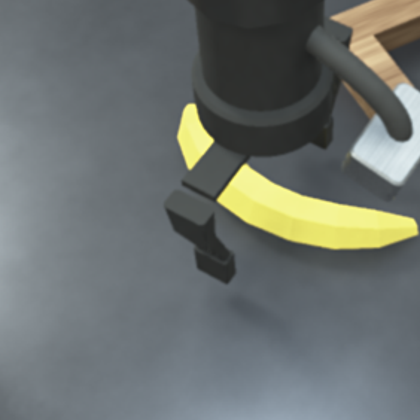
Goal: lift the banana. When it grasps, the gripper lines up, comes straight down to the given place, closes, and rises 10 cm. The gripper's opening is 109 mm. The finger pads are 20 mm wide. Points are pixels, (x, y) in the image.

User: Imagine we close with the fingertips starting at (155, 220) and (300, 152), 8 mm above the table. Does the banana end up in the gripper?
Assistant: Yes
